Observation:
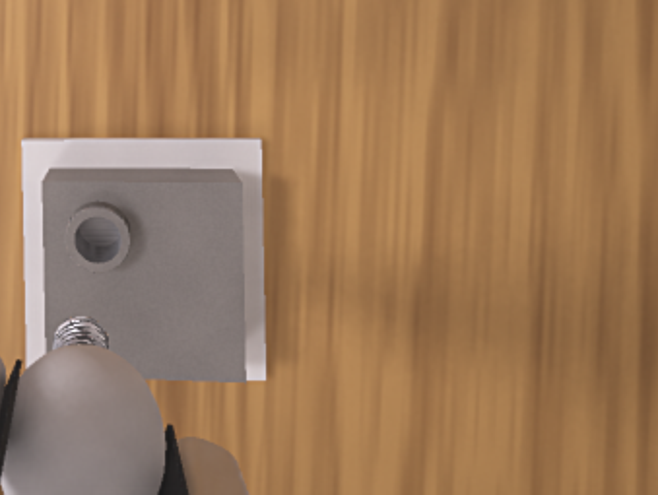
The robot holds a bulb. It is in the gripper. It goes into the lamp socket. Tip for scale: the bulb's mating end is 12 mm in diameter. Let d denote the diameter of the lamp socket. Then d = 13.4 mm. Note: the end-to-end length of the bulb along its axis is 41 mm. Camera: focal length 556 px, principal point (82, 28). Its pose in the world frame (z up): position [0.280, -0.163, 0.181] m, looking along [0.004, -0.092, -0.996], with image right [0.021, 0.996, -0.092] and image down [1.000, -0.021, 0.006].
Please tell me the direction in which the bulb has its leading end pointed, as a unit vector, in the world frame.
[0.00, -0.09, -1.00]
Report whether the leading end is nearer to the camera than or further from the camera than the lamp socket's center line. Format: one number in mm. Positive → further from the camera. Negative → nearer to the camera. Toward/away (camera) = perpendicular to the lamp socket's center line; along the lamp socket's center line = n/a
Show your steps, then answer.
Leading end at (81, 342), lamp socket at (97, 240)
Gap along the axis ≈ 42.3 mm
Pushed straight in, it lands at (95, 258)
Its miss has a component of 18.4 px further from the camera
Scale that way ≈ 3.49 px/mm
Offset = 18.4 / 3.49 = 5.3 mm
Answer: +5.3
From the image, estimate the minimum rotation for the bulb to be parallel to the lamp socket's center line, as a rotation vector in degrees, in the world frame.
[5, 0, 0]
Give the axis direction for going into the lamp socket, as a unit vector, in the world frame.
[0.00, 0.00, -1.00]
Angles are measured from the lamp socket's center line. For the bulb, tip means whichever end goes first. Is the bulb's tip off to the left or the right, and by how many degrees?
The left, 5°
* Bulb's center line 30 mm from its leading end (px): (81, 452)
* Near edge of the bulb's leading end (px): (85, 315)
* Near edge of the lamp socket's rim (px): (101, 216)
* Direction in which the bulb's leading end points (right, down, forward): [0.00, 0.00, 1.00]
